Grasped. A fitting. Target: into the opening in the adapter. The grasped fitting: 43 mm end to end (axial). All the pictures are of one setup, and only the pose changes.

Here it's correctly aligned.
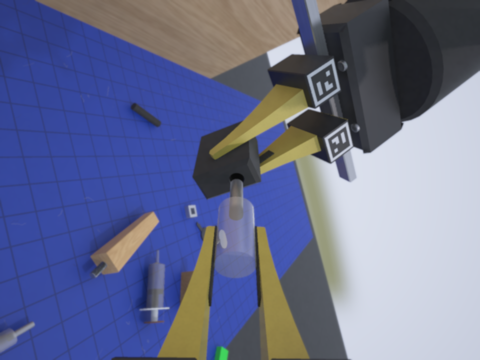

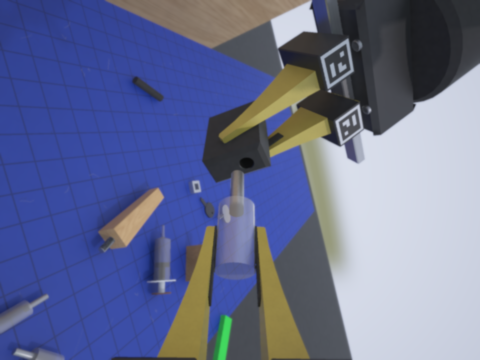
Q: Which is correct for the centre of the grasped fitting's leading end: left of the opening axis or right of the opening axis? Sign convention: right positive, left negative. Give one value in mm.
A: -3.9
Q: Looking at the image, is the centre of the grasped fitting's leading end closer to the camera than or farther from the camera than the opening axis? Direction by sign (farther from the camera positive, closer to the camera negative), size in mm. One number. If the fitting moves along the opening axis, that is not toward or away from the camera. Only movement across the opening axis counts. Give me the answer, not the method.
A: -0.8
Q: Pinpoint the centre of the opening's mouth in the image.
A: (246,163)

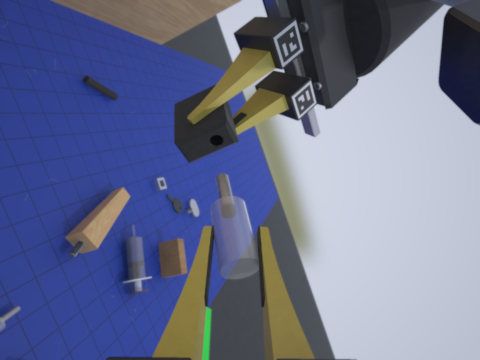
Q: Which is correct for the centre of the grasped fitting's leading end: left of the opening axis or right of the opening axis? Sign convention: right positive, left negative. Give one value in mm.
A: -0.4
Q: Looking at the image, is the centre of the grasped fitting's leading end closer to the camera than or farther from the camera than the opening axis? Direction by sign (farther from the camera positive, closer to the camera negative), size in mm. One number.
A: 2.1
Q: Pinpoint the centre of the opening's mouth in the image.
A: (216,140)

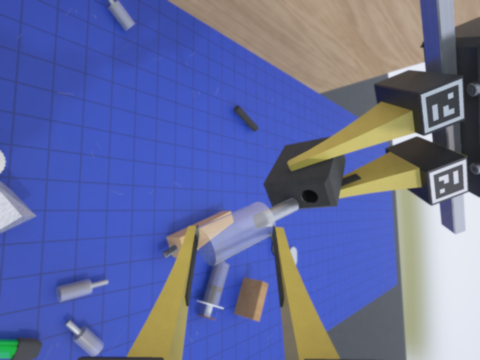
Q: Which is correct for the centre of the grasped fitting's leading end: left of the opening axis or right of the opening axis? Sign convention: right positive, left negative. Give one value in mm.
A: -4.8
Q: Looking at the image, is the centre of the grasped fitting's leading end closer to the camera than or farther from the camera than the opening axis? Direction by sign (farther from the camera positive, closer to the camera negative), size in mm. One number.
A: 4.9
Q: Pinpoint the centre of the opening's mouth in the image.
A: (309,196)

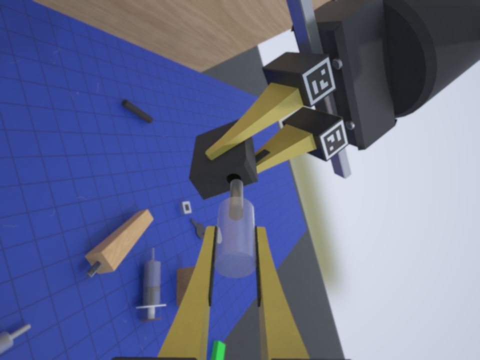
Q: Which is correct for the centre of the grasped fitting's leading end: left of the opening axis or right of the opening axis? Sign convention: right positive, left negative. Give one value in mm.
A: 1.3
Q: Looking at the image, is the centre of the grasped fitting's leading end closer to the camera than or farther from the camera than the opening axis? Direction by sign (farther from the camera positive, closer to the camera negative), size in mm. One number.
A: 0.0
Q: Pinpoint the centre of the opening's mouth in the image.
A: (233,179)

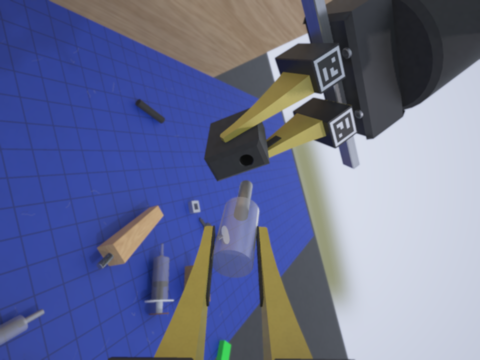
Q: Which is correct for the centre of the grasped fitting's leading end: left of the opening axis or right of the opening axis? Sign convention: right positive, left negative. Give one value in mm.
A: -0.3
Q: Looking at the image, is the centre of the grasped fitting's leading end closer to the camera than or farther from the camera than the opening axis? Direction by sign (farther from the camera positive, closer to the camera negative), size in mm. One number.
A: 3.6
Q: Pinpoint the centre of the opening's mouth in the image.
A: (246,160)

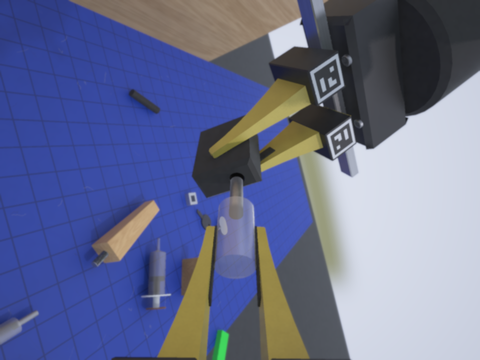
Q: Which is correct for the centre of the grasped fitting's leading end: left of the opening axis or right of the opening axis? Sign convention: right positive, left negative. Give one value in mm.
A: -0.1
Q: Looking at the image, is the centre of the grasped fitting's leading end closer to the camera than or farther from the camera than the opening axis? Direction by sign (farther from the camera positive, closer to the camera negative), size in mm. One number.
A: 0.0
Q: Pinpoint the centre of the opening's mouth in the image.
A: (236,178)

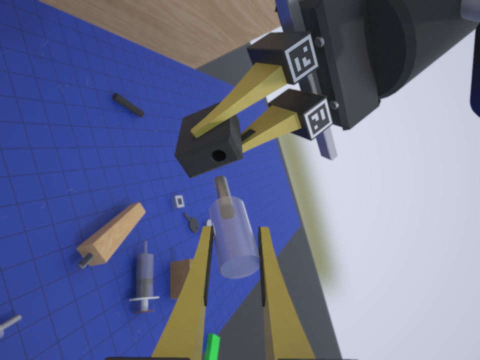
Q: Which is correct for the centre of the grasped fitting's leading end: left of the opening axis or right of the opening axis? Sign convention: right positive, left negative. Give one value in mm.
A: 0.6
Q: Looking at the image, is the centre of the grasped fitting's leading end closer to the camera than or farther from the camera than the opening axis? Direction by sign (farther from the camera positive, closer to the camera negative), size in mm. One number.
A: 4.5
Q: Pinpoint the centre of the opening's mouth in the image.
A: (218,156)
